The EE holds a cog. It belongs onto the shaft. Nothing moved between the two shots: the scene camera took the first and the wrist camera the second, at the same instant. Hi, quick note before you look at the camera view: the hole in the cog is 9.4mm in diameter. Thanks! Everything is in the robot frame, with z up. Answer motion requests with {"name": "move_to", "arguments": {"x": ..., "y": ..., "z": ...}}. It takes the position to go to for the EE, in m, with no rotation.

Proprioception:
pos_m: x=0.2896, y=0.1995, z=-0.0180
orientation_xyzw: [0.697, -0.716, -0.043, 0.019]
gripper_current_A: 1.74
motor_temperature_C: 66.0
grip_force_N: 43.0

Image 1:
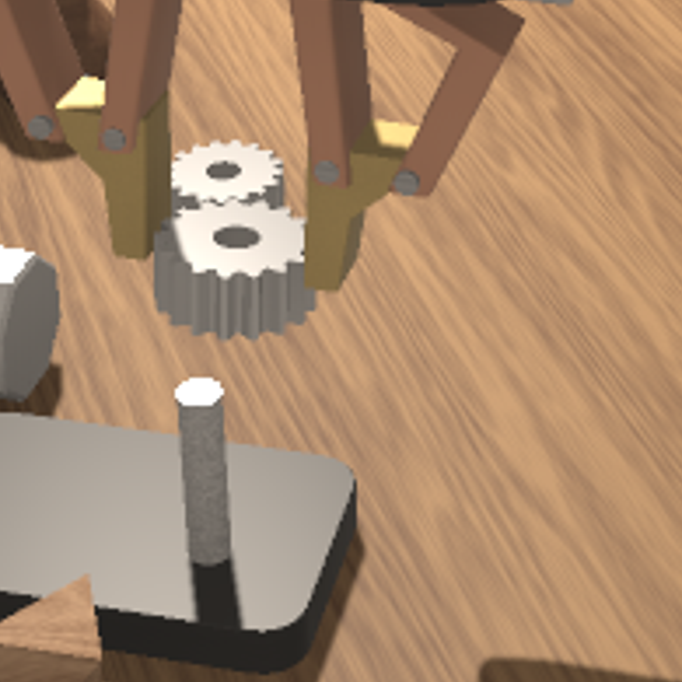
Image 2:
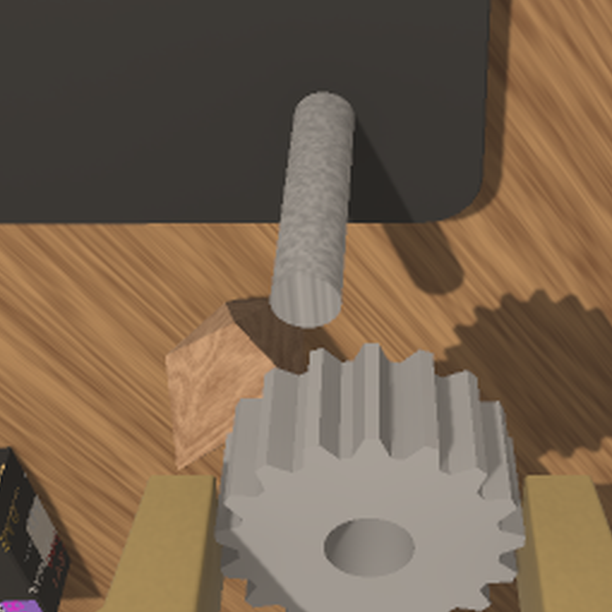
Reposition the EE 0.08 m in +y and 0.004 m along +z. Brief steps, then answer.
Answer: Now at x=0.2896, y=0.1995, z=-0.0180
Move by x=0.0000, y=0.0800, z=0.0040
x: 0.2896 + 0.0000 = 0.2896
y: 0.1995 + 0.0800 = 0.2795
z: -0.0180 + 0.0040 = -0.0140
Answer: {"name": "move_to", "arguments": {"x": 0.2896, "y": 0.2795, "z": -0.0140}}
